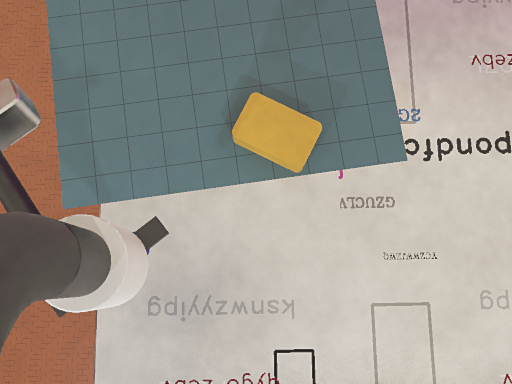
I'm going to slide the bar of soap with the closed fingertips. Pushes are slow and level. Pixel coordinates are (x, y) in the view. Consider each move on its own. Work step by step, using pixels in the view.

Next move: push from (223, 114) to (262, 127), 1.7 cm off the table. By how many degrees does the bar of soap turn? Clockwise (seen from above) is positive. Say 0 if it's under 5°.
Center of mass: (276, 132)
Looking along the push, its line passes 0.1 cm right of the center of mass.
That leaves almost no lever to turn it.
Answer: 0

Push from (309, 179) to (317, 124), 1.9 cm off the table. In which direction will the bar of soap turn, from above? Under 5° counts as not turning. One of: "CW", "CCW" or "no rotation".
Center of mass: (276, 132)
Looking along the push, its line passes 3.9 cm right of the center of mass.
Pushing on the right turns it counterclockwise.
Answer: CCW

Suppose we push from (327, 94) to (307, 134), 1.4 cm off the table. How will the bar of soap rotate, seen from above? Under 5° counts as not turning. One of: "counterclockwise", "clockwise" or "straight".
Center of mass: (276, 132)
Looking along the push, its line passes 2.9 cm left of the center of mass.
Pushing on the left turns it clockwise.
Answer: clockwise

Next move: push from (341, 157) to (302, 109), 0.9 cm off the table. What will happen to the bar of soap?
Center of mass: (276, 132)
Looking along the push, its line passes 3.7 cm right of the center of mass.
Pushing on the right turns it counterclockwise.
Answer: It slides, and turns counterclockwise by about 35° (seen from above).

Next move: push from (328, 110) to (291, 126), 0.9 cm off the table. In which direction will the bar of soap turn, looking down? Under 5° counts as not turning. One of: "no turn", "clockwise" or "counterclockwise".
Center of mass: (276, 132)
The line of the push goes through the center of mass.
The fingertip meets that side 39° from head-on, so it slides along it, and the force ends up left of the center of mass.
That turns it clockwise.
Answer: clockwise

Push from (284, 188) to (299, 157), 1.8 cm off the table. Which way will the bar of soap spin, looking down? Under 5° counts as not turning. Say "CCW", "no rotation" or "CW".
Center of mass: (276, 132)
Looking along the push, its line passes 3.3 cm right of the center of mass.
Pushing on the right turns it counterclockwise.
Answer: CCW
